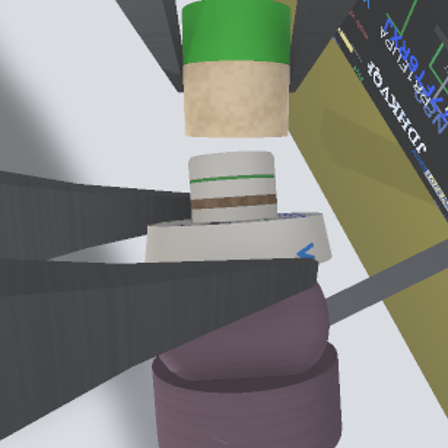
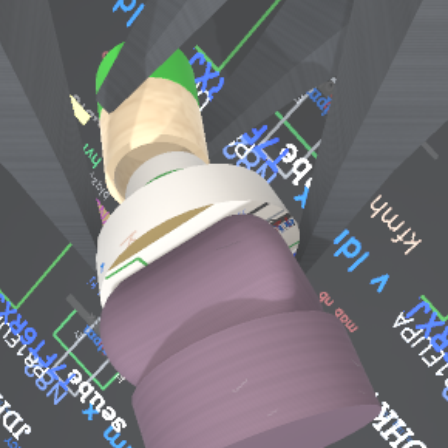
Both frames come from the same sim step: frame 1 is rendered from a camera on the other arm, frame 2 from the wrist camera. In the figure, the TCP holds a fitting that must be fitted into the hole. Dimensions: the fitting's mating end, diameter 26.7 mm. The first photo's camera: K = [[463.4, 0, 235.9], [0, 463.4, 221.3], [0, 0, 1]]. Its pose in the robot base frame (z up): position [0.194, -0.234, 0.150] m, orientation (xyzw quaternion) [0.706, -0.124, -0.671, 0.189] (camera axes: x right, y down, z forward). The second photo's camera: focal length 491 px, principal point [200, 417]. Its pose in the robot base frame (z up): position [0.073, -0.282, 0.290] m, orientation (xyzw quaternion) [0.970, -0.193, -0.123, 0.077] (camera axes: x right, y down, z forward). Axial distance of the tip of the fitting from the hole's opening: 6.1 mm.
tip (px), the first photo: [230, 155]
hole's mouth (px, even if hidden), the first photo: [236, 135]
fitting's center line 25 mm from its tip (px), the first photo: [236, 236]
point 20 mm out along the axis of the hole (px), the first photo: [236, 198]
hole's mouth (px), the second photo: [158, 178]
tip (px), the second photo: [167, 186]
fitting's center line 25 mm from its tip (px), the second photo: [193, 255]
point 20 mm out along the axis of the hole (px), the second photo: [166, 233]
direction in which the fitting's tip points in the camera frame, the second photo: [-0.32, -0.91, 0.27]
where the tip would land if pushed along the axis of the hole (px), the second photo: [164, 170]
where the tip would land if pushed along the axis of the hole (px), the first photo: [230, 136]
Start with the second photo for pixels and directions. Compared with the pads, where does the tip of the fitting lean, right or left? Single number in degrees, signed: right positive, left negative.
-18
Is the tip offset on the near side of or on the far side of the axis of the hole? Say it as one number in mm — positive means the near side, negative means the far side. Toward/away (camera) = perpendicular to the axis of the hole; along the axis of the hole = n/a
3
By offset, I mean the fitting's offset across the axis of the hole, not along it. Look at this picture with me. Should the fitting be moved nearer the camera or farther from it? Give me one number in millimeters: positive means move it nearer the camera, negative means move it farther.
-3 mm
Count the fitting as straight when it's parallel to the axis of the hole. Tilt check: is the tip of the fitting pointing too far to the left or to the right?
left
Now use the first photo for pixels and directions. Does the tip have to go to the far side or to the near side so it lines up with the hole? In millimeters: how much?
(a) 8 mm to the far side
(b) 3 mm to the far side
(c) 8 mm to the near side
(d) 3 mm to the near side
b
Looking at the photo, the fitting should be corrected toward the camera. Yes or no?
No
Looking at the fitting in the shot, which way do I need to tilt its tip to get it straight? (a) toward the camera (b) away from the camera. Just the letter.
a
